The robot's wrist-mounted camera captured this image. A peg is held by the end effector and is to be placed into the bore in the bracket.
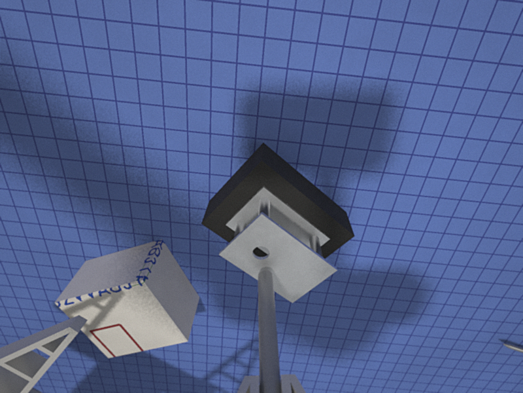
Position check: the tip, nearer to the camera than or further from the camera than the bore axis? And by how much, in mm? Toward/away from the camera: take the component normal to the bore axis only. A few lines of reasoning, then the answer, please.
Tip at (265, 276), bore at (260, 253)
Gap along the axis ≈ 3.8 mm
Pushed straight in, it lands at (265, 269)
Its miss has a component of 16.5 px further from the camera
Scale that way ≈ 1.73 px/mm
Offset = 16.5 / 1.73 = 9.5 mm
Answer: further, 9.5 mm
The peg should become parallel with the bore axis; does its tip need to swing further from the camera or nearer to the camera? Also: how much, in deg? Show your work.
Tip at (265, 276)
30 mm back along its center line: (268, 335)
If it were straight, that would be at (263, 337)
The difference has a component of 2.0 px nearer to the camera
At about 1.81 px/mm, that's 2.0 / 1.81 = 1.1 mm
Its rear end leans asin(1.1 / 30) = 2° that way, so its tip points further from the camera
Answer: nearer, 2°
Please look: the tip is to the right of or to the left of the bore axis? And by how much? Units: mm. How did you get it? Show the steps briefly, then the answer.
Tip at (265, 276), bore at (260, 253)
Gap along the axis ≈ 3.8 mm
Pushed straight in, it lands at (265, 269)
Its miss has a component of 5.5 px to the right
Scale that way ≈ 2.28 px/mm
Offset = 5.5 / 2.28 = 2.4 mm
Answer: right, 2.4 mm
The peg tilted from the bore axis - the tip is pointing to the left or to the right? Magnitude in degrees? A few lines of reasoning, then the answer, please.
Tip at (265, 276)
30 mm back along its center line: (268, 335)
If it were straight, that would be at (263, 337)
The difference has a component of 4.7 px to the right
At about 2.82 px/mm, that's 4.7 / 2.82 = 1.7 mm
Its rear end leans asin(1.7 / 30) = 3° that way, so its tip points to the left
Answer: left, 3°
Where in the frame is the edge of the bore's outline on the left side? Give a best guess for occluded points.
(252, 252)
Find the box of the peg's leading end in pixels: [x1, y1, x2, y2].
[257, 270, 272, 281]
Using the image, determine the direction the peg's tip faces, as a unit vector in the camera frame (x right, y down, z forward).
[-0.02, -0.48, 0.88]
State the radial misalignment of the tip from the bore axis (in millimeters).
9.8 mm
